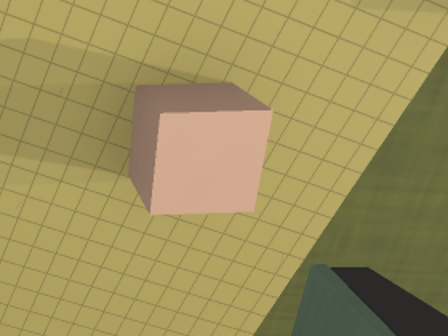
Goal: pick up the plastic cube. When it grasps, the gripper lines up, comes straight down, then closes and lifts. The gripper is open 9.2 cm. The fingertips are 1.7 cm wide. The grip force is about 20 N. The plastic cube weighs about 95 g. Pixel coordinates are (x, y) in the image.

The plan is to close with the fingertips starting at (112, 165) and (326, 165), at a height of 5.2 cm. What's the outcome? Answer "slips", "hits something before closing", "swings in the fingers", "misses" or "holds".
misses
